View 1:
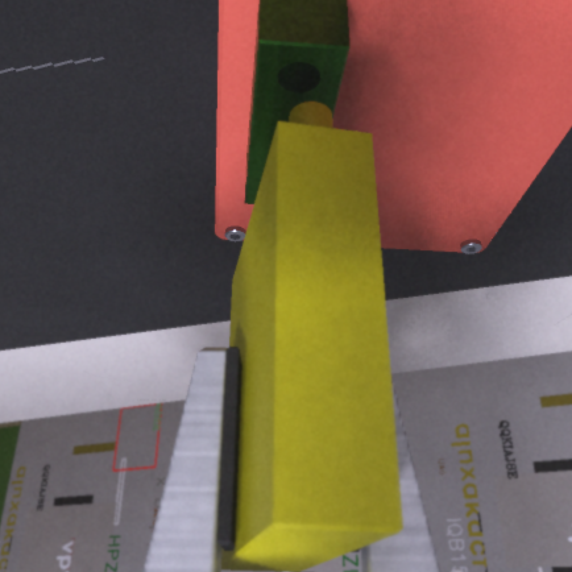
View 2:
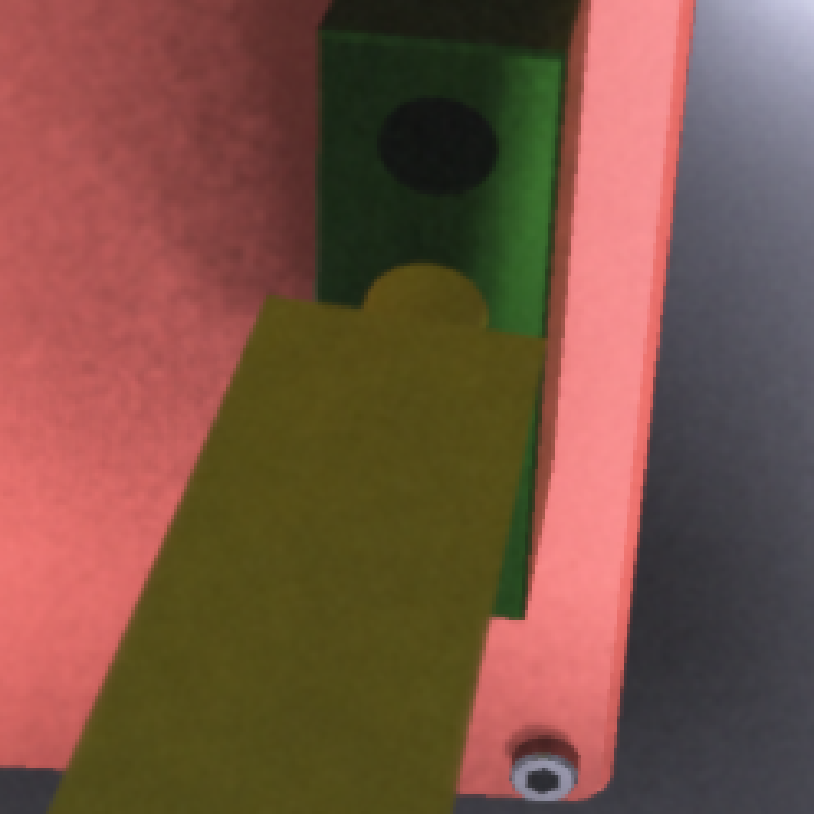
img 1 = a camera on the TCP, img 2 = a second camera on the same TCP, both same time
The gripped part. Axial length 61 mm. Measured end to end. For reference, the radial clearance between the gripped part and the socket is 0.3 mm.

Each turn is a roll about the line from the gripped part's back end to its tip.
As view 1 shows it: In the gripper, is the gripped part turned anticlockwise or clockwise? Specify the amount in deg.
Clockwise, 12°
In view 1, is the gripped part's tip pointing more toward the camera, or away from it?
Away
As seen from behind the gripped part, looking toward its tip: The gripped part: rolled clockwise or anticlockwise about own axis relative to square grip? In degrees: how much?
Clockwise, 12°
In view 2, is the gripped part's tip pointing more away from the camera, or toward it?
Away
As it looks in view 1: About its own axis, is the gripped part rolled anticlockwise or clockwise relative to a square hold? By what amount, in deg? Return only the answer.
Clockwise, 12°
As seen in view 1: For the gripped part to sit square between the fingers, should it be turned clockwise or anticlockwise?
Anticlockwise
